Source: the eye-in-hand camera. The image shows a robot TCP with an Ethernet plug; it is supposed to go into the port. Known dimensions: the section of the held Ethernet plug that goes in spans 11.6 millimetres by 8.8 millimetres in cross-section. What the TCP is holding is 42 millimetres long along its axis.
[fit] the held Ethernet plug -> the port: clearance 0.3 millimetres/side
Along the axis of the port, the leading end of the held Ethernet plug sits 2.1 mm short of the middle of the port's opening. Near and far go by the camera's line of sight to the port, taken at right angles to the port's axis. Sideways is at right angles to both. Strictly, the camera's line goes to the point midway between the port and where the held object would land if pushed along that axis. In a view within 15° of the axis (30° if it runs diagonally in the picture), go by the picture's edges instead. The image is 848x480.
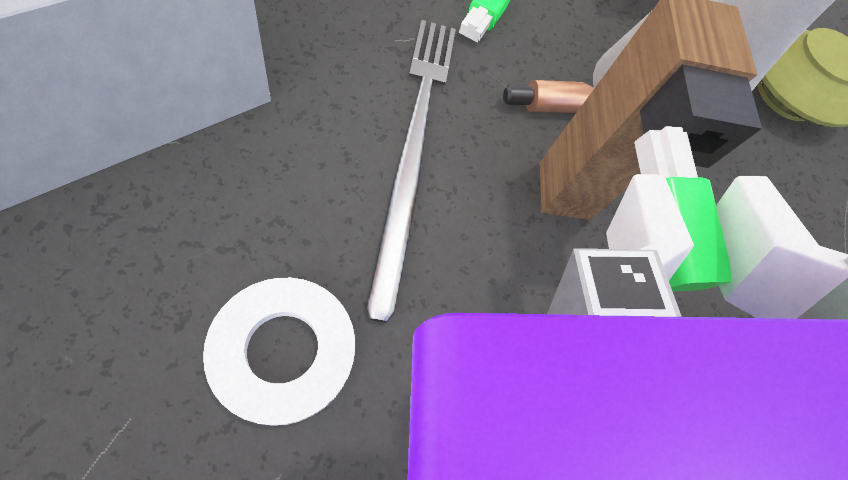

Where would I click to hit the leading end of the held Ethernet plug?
[659, 136]

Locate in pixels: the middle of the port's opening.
[701, 143]

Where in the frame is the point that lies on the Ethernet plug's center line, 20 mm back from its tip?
[675, 204]

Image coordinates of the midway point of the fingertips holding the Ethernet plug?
[681, 207]

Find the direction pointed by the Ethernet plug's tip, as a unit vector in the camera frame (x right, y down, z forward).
[-0.07, -0.96, 0.27]

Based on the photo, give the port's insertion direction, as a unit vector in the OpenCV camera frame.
[0.07, -0.91, 0.41]

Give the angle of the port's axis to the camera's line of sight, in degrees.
57

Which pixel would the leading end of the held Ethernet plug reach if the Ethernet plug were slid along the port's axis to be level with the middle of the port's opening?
[658, 130]

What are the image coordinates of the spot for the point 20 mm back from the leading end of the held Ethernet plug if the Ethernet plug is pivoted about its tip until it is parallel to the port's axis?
[670, 199]

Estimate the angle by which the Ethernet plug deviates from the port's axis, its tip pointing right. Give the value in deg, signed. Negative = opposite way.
-2

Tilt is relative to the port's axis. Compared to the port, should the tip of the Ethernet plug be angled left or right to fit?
Right.

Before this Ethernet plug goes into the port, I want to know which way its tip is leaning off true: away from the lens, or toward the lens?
Toward the lens

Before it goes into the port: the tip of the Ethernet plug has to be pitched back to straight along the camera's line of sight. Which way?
Away from the lens

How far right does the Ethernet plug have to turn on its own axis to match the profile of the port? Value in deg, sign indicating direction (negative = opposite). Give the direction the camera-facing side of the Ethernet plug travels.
-2

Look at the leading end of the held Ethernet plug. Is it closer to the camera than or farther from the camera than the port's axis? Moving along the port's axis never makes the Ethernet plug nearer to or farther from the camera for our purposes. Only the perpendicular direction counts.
Closer
